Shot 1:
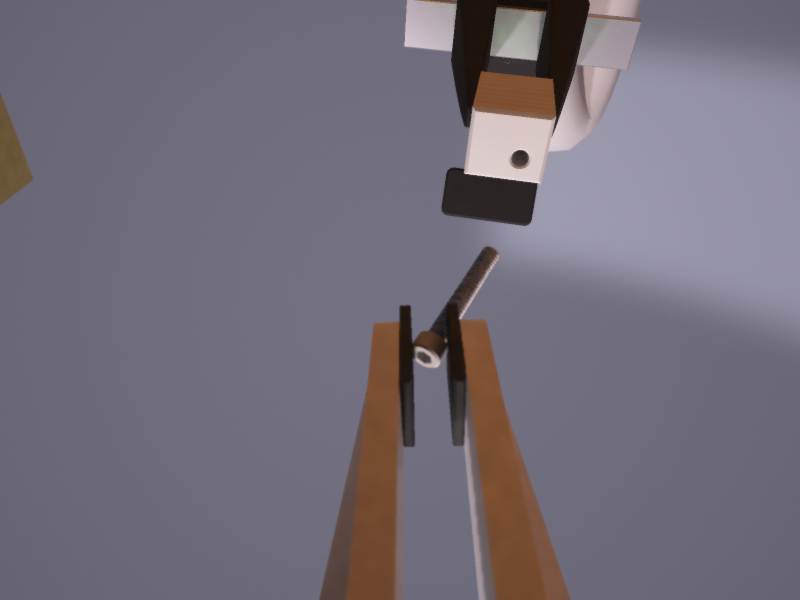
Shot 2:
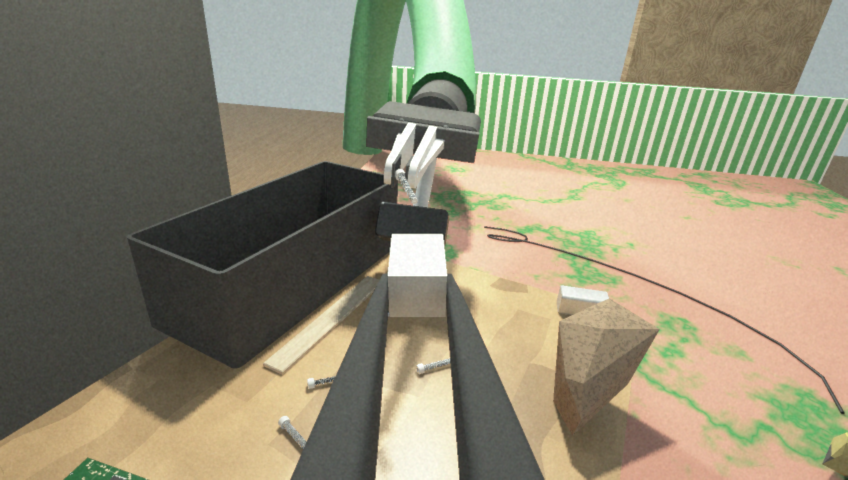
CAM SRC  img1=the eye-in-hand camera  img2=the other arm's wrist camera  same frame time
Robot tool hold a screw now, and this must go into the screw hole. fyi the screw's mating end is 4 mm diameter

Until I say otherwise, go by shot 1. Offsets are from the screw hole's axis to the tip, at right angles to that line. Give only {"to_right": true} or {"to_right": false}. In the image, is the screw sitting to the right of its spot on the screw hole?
{"to_right": false}

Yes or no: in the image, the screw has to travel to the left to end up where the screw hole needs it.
No

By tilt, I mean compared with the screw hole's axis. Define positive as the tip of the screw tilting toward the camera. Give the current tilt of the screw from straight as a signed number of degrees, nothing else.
10

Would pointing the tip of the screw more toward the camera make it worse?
Yes

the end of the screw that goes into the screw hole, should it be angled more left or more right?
left

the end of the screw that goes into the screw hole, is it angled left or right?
right

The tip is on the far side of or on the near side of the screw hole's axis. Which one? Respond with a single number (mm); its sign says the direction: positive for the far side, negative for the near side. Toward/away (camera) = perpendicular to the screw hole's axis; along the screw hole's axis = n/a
-2.2

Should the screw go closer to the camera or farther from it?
Farther

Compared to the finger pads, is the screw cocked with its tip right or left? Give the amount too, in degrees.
29 degrees right
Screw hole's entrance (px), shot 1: (520,159)
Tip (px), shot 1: (490,253)
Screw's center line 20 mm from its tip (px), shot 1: (449,317)
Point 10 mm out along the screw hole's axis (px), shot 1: (519,174)
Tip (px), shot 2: (414,201)
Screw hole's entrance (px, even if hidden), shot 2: (426,247)
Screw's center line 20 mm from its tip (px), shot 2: (404,182)
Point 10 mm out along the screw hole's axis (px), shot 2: (425,236)
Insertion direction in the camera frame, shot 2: [0.00, 0.49, -0.87]
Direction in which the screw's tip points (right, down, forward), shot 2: [0.32, 0.63, -0.71]
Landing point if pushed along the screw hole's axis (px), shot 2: (414,250)
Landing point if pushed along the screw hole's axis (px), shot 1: (501,151)

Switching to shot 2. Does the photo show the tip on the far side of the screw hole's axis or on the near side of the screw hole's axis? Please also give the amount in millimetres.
1.6 mm to the far side

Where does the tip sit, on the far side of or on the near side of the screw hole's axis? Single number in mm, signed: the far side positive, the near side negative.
1.6
